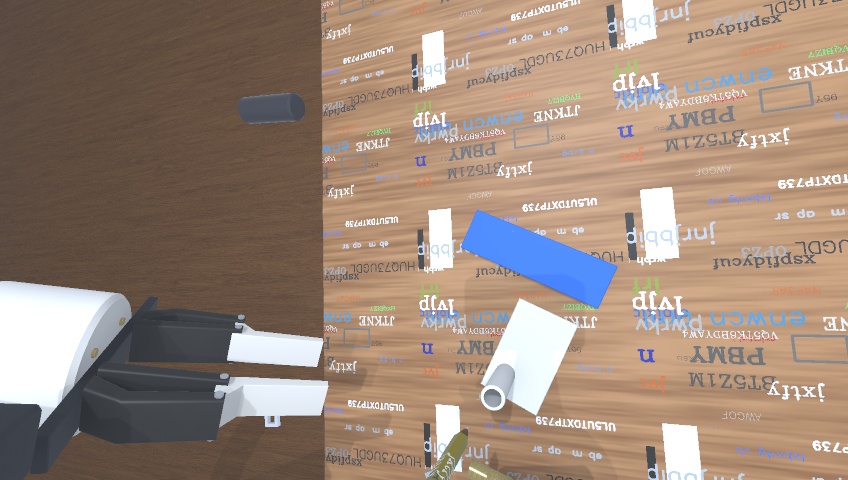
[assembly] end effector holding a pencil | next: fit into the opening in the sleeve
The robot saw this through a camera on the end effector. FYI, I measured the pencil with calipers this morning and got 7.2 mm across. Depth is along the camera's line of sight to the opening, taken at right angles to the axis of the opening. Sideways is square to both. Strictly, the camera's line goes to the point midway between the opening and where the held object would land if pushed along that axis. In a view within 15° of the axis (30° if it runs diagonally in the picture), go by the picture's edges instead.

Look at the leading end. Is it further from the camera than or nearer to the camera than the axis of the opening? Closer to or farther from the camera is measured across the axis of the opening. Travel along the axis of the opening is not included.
nearer
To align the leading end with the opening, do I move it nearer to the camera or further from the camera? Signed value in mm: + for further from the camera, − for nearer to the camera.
8.9
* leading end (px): (467,427)
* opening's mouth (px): (492,398)
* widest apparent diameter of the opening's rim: 19 px
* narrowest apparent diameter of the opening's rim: 17 px
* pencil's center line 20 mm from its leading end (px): (457,445)
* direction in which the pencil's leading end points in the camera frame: [0.34, 0.08, 0.94]
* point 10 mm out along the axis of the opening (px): (490,402)
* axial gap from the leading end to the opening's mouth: 79.1 mm
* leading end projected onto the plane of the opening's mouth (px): (493,383)
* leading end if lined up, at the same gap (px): (466,448)
